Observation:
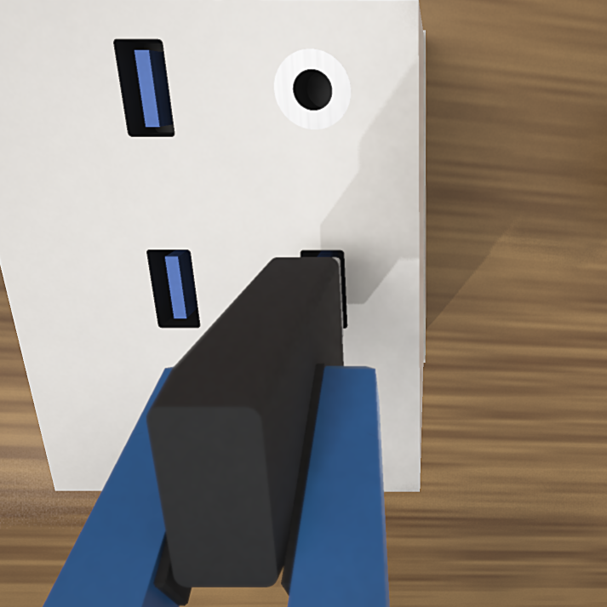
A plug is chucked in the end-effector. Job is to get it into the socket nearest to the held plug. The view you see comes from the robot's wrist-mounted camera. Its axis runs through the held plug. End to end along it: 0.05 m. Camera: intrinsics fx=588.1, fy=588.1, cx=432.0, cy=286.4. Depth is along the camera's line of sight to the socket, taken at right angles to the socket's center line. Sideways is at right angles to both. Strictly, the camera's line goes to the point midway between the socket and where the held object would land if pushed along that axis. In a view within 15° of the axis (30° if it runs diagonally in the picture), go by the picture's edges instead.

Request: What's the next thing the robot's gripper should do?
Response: It's lined up and straight, so slide it straight in.
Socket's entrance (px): (324, 290)
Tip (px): (320, 298)
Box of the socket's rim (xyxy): [299, 249, 347, 328]
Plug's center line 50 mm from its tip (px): (216, 500)
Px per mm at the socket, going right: 5.9
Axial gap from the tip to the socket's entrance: 4.0 mm
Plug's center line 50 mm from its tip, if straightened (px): (214, 500)
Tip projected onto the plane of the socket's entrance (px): (324, 290)
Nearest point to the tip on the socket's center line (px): (320, 298)
